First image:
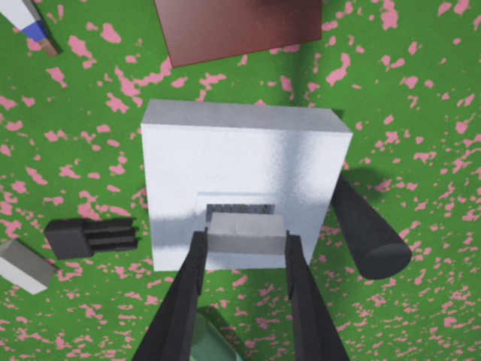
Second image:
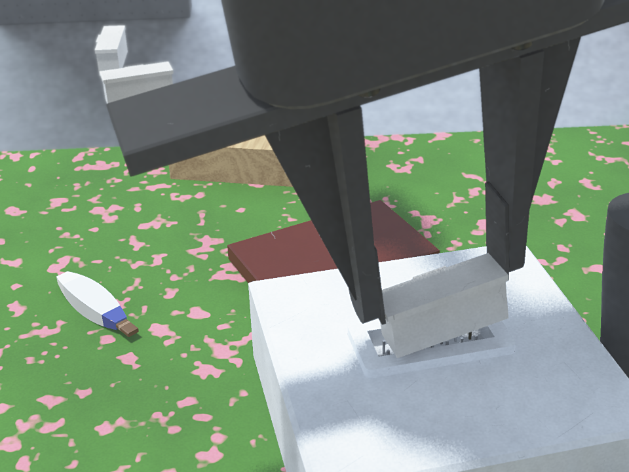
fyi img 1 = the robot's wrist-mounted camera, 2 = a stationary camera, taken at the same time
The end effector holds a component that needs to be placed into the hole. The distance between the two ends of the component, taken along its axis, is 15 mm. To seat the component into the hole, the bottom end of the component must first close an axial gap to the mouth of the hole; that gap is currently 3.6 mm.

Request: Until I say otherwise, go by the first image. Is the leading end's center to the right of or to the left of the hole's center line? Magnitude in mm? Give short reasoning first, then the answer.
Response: Leading end at [247, 222], hole at [240, 213]
Gap along the axis ≈ 3.6 mm
Pushed straight in, it lands at [246, 217]
Its miss has a component of 5.0 px right
Scale that way ≈ 2.06 px/mm
Offset = 5.0 / 2.06 = 2.4 mm
Answer: right, 2.4 mm
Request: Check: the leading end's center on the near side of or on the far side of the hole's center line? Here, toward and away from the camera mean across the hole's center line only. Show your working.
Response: The first image: leading end at [247, 222], hole at [240, 213]
The second image: leading end at [445, 327], hole at [430, 333]
Let g be the gap along the axis, d the offset away from the first image's camera, and s the offset to the right in the first image
s ≈ 2.4 mm
In the first image it looks 4.8 mm out along the axis: 0.66 g + 0.75 d - 0.01 s = 4.8
In the second image it looks 2.0 mm out along the axis: 0.78 g - 0.51 d + 0.35 s = 2.0
Solving: g = 3.6 mm, d = 3.3 mm
Answer: far side
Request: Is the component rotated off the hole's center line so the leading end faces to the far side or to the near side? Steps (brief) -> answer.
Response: If it were straight, the component would be seen about 43° from end-on
It's seen about 41° from end-on
Its rear end leans 43 - 41 = 2° to the near side, so its leading end points to the far side
Answer: far side
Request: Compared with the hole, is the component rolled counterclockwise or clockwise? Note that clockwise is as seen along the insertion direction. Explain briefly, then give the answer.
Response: Across its leading end, its midline runs from [213, 220] to [281, 223]
Matched to the hole, that would run from [213, 218] to [280, 225]
So it's rolled about 5° counterclockwise
Answer: counterclockwise
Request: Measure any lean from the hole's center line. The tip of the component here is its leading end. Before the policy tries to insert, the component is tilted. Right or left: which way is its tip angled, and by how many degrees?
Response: Right, 8 degrees
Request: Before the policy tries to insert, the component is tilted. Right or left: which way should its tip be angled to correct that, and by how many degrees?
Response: Left, 8 degrees
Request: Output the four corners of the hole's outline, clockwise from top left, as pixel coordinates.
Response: [206, 203], [275, 204], [271, 221], [205, 222]
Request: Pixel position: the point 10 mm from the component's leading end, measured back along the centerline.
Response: [246, 236]
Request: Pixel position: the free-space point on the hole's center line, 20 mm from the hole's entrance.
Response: [245, 243]
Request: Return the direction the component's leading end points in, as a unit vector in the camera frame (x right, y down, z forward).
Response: [0.04, -0.55, 0.84]
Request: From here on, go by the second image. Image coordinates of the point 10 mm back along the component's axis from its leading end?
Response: [441, 298]
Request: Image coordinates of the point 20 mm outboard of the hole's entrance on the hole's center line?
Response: [433, 274]
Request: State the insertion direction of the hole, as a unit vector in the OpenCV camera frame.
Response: [0.02, 0.84, 0.54]
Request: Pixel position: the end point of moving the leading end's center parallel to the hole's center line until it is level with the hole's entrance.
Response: [444, 337]
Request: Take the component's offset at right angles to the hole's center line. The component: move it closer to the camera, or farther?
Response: Farther
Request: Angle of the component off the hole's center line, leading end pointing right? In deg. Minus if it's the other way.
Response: 9
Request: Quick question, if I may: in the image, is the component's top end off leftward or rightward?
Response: It is off 9° leftward.
